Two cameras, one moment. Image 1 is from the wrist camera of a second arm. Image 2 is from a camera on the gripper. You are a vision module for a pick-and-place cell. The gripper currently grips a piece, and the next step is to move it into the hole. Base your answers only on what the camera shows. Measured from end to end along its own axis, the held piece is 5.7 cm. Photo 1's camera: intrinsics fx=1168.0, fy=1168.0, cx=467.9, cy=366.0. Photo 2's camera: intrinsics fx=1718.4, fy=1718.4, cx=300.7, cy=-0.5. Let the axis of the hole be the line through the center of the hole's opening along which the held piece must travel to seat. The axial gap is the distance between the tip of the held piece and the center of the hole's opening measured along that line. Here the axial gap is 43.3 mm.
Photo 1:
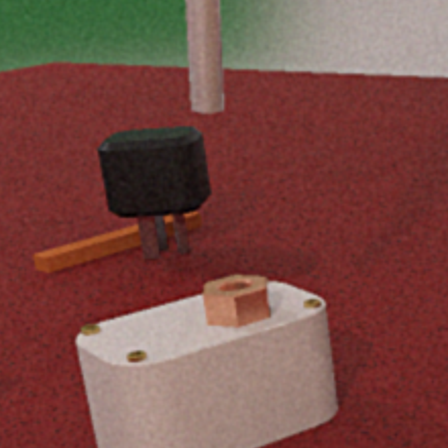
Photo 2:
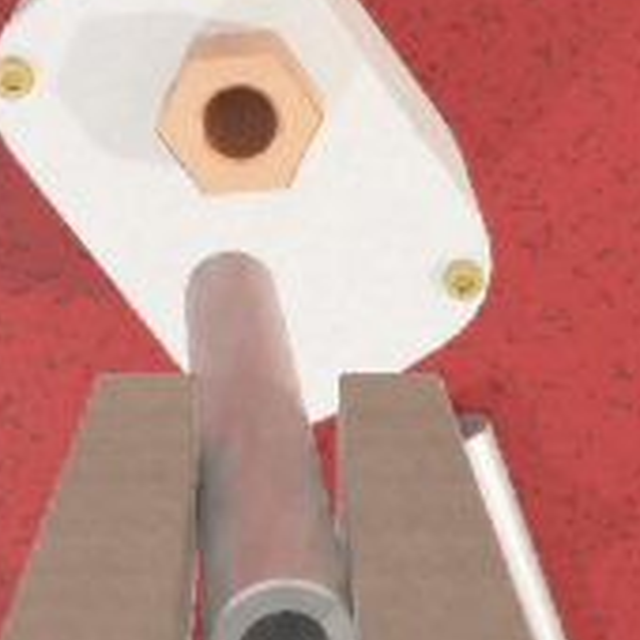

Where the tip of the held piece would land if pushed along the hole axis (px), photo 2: (240, 126)
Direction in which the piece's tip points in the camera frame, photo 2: [-0.08, -0.13, 0.99]
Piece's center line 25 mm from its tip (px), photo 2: (247, 410)
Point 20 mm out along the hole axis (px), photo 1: (222, 206)

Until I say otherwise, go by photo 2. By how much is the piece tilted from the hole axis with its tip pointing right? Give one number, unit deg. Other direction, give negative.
-4

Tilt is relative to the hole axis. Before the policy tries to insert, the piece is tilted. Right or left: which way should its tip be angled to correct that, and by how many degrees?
Right, 4 degrees

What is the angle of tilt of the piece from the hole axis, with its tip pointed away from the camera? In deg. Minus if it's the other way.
7

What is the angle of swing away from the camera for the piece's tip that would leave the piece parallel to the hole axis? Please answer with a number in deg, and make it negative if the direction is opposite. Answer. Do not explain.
-7
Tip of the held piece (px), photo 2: (230, 296)
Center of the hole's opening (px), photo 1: (234, 284)
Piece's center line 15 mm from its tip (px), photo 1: (204, 43)
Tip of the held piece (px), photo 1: (207, 109)

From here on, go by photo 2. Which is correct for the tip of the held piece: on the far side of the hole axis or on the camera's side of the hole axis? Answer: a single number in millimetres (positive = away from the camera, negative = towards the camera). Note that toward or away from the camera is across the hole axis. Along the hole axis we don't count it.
0.1
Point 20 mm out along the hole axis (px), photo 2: (235, 192)
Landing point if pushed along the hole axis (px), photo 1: (234, 285)

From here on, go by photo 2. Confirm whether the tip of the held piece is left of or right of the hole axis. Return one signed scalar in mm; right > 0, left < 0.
0.1
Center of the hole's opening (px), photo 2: (239, 125)

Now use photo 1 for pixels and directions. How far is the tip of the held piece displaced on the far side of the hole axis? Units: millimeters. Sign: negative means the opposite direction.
-0.1
